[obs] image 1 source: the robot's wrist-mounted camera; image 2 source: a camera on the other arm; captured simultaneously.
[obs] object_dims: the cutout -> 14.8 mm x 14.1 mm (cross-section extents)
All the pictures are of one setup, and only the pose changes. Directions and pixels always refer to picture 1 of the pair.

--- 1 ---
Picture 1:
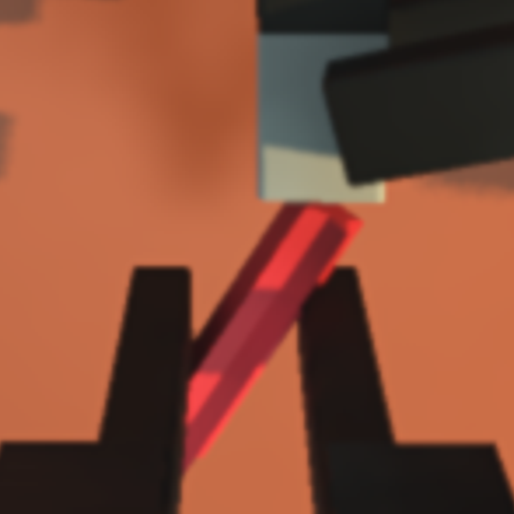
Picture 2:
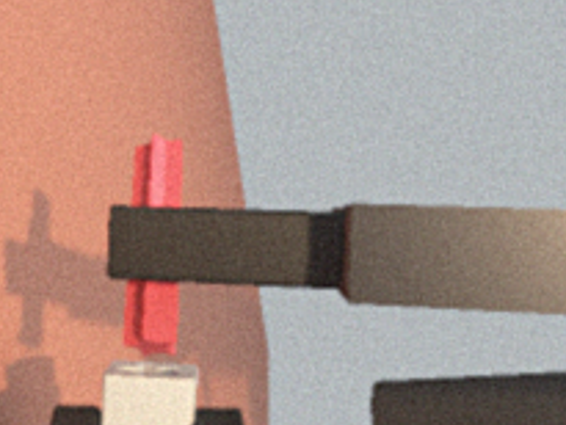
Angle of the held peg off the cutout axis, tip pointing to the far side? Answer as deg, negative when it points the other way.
-1

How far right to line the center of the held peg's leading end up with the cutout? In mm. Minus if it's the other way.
-1.6

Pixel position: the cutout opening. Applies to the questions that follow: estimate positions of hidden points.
(319, 175)

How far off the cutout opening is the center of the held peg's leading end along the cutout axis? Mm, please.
4.9 mm

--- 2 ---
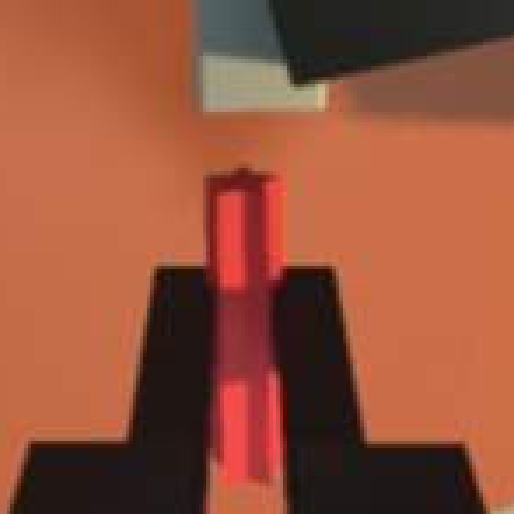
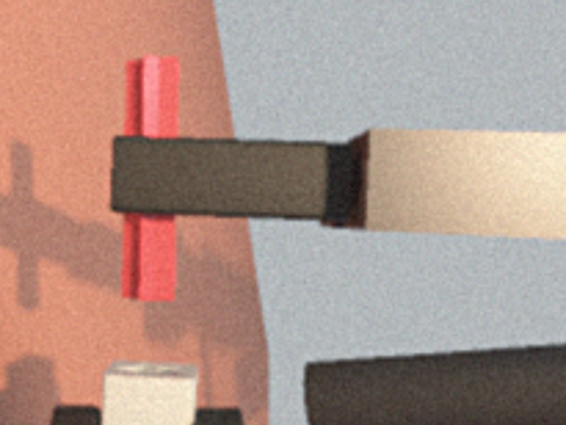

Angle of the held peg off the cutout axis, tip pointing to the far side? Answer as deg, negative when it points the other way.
-1

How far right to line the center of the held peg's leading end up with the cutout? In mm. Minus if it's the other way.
2.3

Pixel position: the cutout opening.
(257, 88)

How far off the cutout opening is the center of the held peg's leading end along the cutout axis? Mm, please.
14.7 mm

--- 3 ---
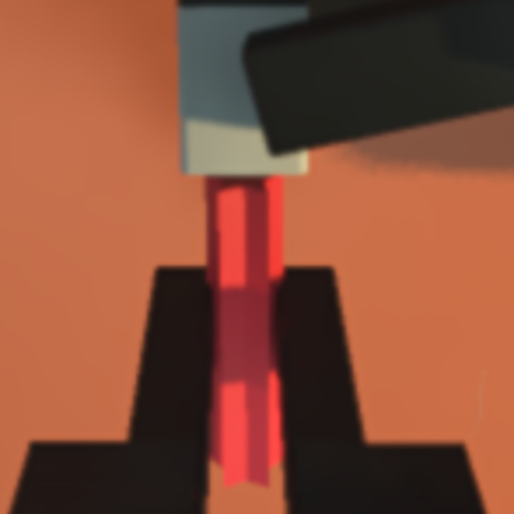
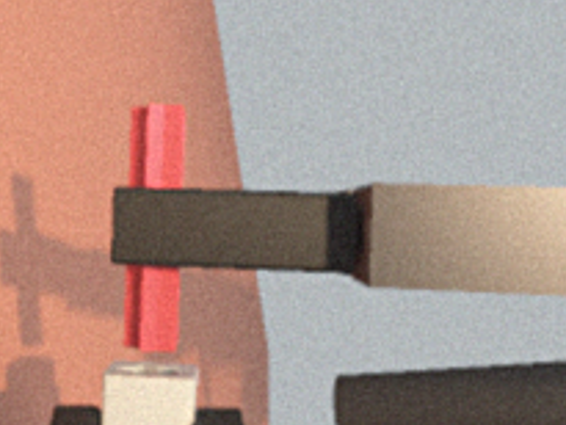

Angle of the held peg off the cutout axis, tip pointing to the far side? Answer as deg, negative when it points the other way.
0

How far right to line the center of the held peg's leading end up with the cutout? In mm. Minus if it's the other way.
0.0

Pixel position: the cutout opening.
(243, 149)

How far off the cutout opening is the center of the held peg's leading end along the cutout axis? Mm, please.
4.5 mm

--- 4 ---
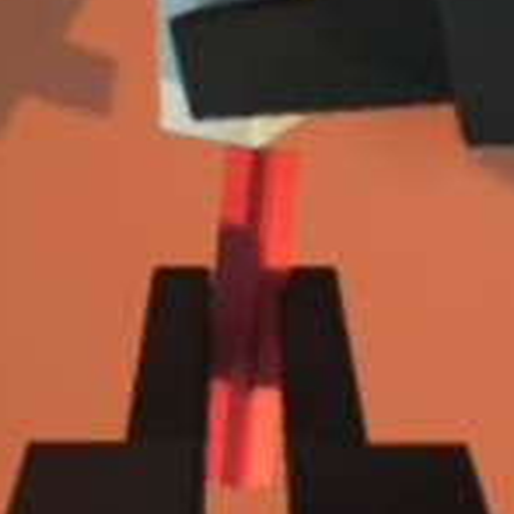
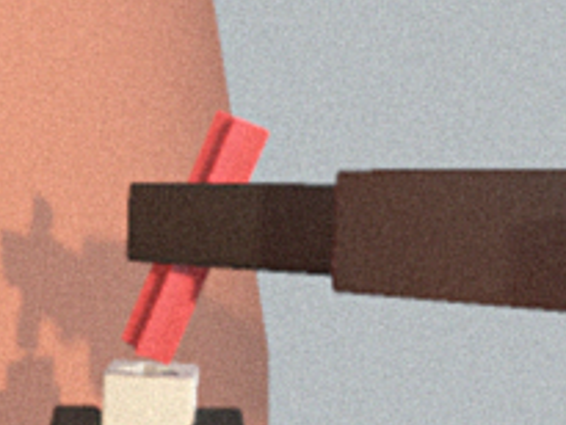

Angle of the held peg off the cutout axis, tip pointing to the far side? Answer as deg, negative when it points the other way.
21

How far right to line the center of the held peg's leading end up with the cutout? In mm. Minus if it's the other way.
-3.9

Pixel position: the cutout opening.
(235, 118)

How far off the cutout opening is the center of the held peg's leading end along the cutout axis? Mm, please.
4.4 mm

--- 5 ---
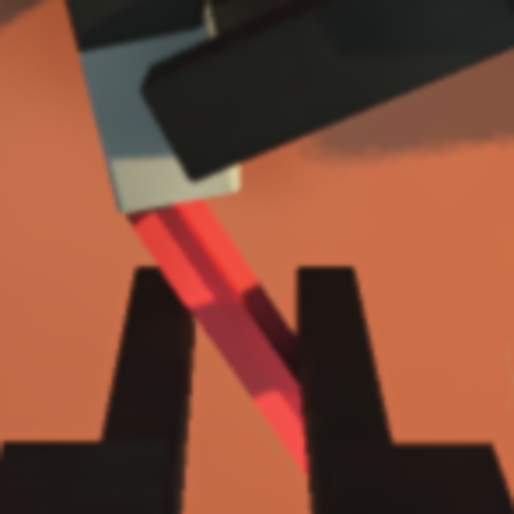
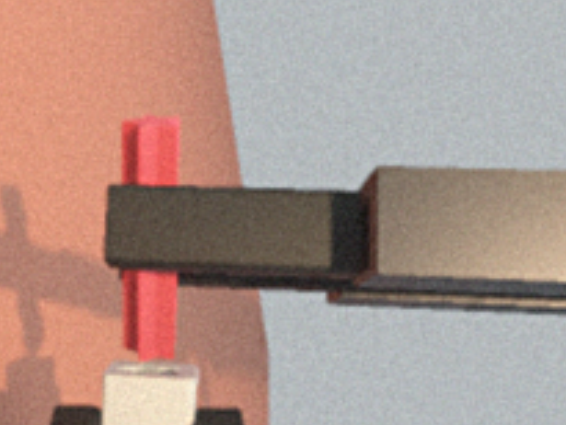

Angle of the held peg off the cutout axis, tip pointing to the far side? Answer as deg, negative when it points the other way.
3

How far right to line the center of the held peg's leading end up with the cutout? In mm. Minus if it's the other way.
4.7

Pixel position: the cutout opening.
(180, 176)

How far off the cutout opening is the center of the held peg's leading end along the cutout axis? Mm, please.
3.3 mm

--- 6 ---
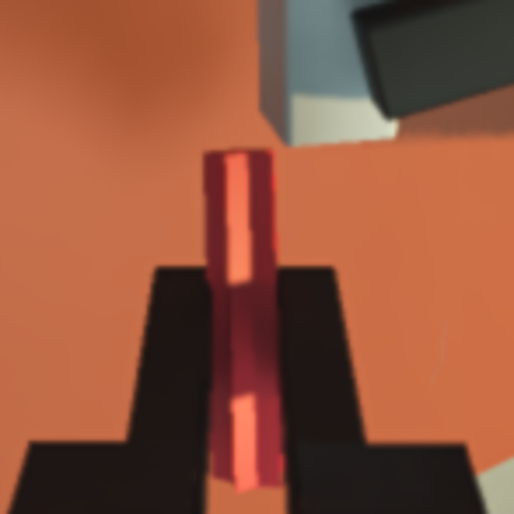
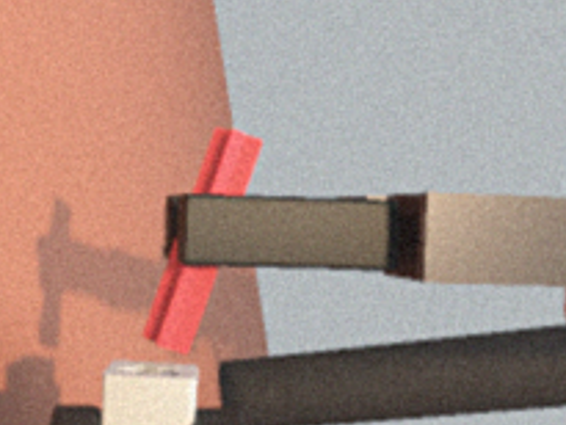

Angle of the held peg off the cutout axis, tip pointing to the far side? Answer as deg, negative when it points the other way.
17

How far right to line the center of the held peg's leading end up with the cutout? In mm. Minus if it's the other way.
13.1

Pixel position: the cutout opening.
(324, 121)

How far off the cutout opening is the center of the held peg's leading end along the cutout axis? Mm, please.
2.9 mm
